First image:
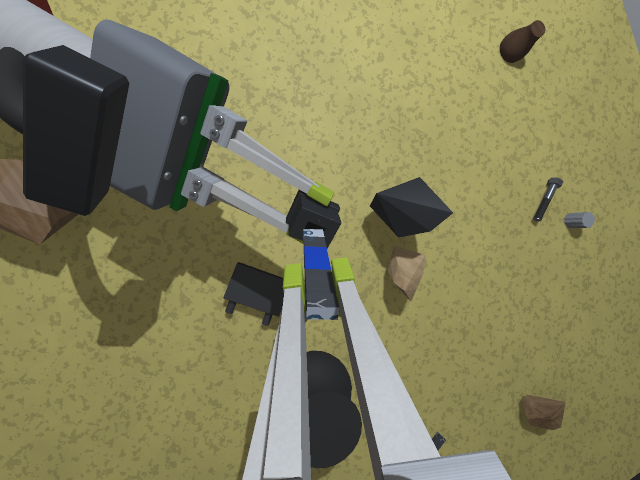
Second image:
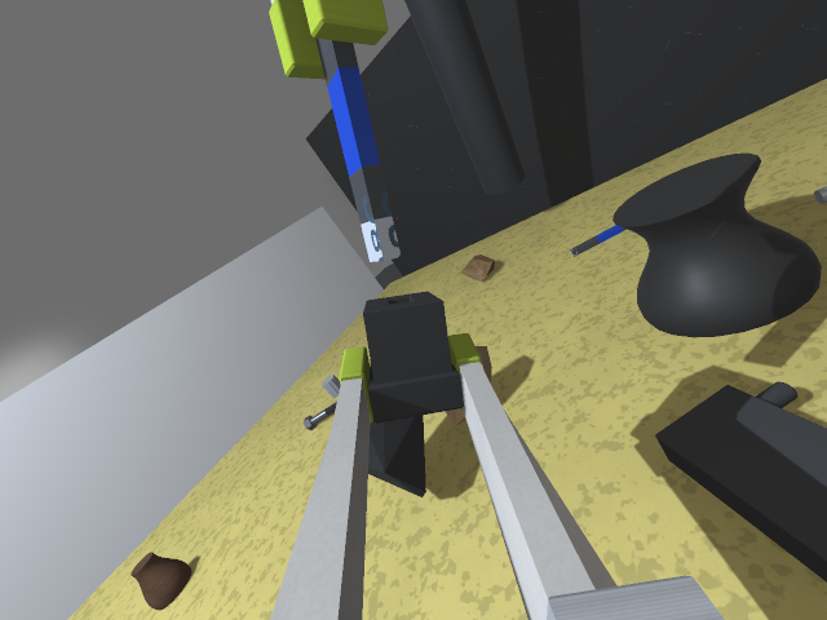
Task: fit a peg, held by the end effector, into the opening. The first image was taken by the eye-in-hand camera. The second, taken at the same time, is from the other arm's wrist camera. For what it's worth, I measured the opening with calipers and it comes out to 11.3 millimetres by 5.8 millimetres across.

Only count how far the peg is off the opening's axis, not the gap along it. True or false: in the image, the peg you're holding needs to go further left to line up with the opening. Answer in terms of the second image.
False

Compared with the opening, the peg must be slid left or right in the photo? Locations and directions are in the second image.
Right

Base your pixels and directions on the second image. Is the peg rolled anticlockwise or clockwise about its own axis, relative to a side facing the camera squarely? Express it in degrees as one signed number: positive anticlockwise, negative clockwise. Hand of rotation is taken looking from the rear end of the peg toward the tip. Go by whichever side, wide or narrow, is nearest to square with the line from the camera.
21.3

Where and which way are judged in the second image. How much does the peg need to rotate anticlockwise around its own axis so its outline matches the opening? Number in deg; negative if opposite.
-20.3

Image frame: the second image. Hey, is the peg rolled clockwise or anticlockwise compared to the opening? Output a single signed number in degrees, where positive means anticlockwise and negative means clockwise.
20.3

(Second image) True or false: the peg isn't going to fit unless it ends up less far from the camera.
False

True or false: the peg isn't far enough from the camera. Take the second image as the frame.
True

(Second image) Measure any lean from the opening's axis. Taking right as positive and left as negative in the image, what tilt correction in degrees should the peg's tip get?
-4.7°

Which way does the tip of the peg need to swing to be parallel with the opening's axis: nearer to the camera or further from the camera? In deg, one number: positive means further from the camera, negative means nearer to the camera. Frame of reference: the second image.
-3.5

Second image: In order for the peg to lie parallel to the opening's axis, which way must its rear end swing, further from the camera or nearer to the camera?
Further

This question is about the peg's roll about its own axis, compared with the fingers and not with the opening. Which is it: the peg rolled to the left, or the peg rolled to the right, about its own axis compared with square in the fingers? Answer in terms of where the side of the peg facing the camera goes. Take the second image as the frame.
Left
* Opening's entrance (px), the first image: x=315, y=229
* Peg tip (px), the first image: x=312, y=233
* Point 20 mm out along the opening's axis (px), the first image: x=317, y=247
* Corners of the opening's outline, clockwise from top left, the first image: x=308, y=221, x=326, y=228, x=321, y=237, x=304, y=230
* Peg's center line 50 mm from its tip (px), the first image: x=319, y=284
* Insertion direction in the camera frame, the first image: [-0.09, -0.49, 0.87]
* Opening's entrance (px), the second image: x=400, y=300
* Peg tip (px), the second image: x=384, y=259
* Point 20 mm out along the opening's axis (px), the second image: x=389, y=225
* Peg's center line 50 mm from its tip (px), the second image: x=334, y=43
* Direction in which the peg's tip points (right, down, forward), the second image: [0.21, 0.95, 0.21]
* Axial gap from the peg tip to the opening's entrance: 11.3 mm
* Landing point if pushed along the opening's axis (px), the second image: x=391, y=302
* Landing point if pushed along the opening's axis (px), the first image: x=311, y=224

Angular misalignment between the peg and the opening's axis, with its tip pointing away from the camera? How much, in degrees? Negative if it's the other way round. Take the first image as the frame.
5.8

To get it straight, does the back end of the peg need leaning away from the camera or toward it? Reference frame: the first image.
Away from the camera

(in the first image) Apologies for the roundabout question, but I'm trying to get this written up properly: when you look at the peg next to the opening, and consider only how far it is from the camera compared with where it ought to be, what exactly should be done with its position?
Move it farther from the camera

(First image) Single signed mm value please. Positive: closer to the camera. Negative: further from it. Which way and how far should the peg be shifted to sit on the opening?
-3.8
